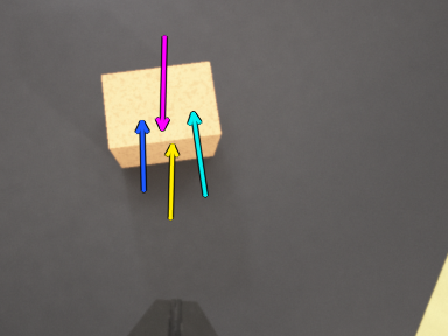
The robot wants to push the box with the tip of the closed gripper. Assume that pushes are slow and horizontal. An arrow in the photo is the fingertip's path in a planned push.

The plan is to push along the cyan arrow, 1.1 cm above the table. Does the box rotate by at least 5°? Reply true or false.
true
